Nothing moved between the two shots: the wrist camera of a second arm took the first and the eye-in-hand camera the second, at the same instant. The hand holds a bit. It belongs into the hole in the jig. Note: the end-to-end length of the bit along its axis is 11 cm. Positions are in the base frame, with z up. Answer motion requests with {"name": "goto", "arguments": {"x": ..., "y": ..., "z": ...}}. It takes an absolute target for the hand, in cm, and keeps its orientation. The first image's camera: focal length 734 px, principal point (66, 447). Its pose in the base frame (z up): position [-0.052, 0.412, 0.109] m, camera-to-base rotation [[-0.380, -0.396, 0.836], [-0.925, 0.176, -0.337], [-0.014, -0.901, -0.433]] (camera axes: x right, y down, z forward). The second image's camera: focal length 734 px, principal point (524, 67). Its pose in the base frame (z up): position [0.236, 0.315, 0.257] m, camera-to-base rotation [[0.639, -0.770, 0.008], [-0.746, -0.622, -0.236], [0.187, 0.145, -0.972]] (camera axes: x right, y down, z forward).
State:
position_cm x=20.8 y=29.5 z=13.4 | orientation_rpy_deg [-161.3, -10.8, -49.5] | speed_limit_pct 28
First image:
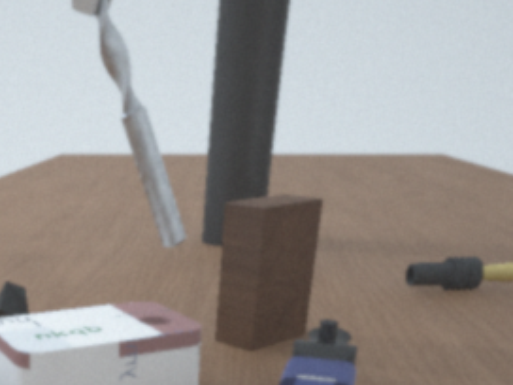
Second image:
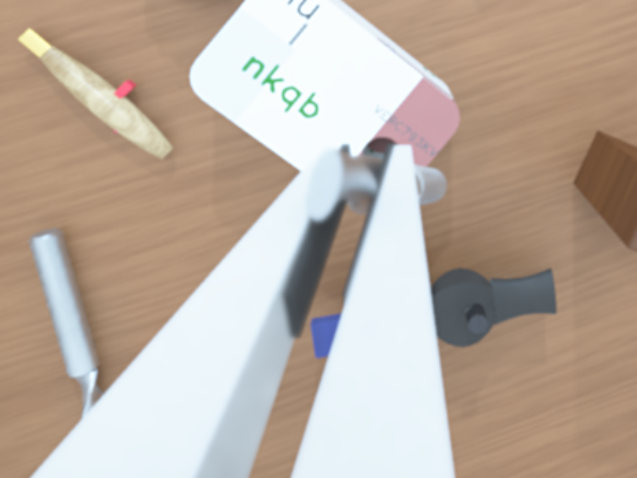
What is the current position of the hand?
x=20.8 y=29.5 z=13.4
